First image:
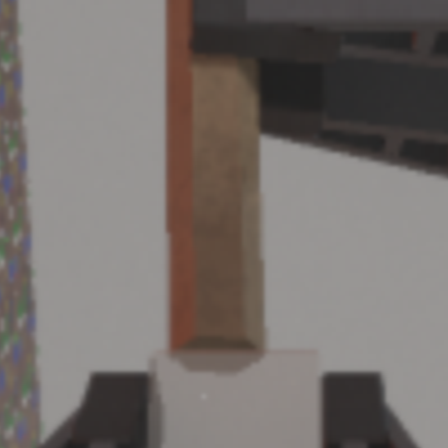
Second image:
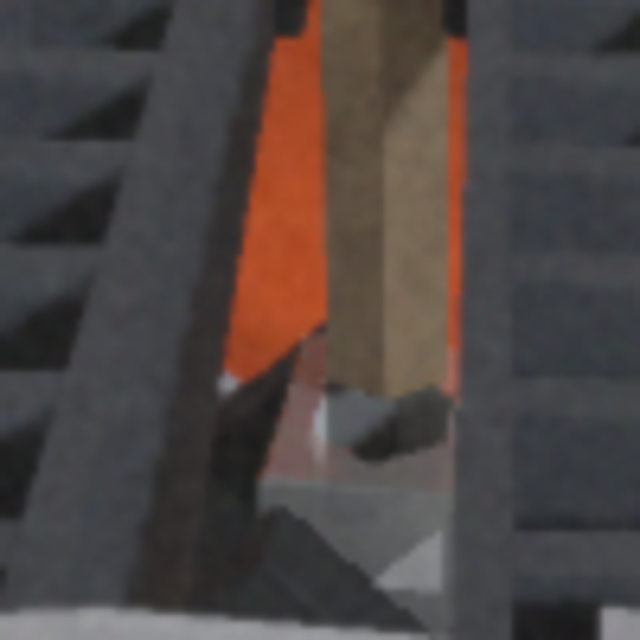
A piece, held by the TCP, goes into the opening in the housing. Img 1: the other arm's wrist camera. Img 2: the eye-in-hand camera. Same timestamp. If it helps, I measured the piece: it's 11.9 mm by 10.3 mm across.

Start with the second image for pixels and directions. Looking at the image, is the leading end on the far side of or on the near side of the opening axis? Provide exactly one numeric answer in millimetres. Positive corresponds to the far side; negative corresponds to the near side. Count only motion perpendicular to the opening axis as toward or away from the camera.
2.7
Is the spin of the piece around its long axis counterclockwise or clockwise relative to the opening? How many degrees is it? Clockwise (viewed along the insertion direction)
Counterclockwise, 7 degrees
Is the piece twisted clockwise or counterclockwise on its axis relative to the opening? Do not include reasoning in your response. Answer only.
Counterclockwise
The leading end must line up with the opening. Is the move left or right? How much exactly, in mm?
Left, 0.5 mm
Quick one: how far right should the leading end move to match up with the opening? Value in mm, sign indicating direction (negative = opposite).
-0.5
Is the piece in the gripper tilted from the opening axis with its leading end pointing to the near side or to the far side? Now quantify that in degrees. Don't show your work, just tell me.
Near side, 3 degrees
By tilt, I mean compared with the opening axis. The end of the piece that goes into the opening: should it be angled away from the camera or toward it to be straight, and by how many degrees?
Away from the camera, 3°
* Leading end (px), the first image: (217, 355)
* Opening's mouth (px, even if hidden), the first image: (239, 380)
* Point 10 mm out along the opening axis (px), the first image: (240, 305)
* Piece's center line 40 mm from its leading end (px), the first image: (211, 78)
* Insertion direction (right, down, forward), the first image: [0.00, 0.89, -0.45]
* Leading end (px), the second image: (389, 358)
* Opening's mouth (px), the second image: (383, 411)
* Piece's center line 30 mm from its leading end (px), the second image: (385, 46)
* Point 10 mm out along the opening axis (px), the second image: (382, 313)
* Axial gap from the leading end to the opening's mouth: 3.3 mm
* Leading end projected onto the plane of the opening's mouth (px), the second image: (389, 390)
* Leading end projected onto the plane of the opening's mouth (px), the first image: (216, 380)
